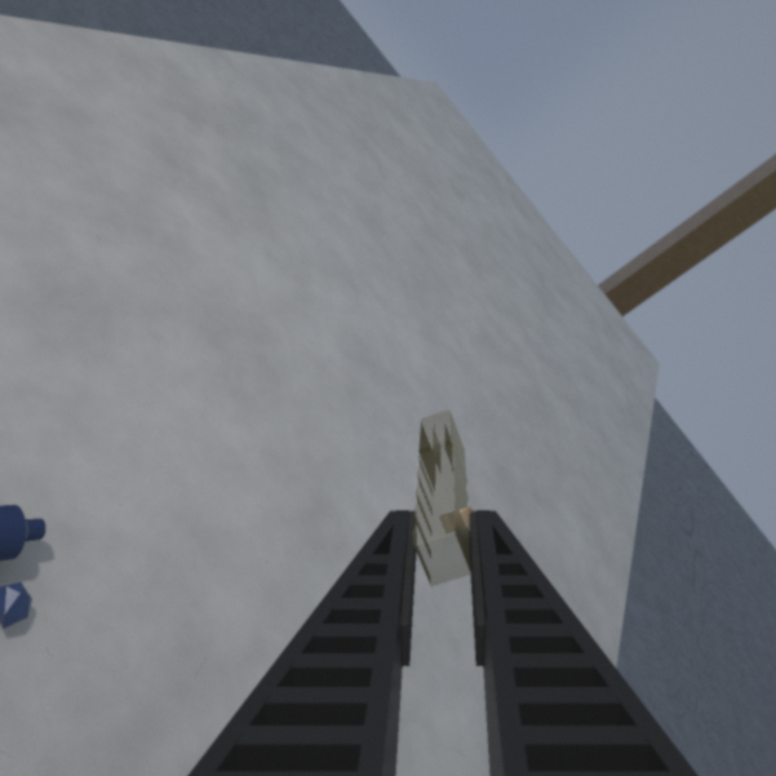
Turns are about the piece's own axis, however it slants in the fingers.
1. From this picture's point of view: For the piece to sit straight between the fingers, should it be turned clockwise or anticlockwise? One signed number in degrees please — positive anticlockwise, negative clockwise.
-19
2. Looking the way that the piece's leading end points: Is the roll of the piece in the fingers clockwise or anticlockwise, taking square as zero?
anticlockwise
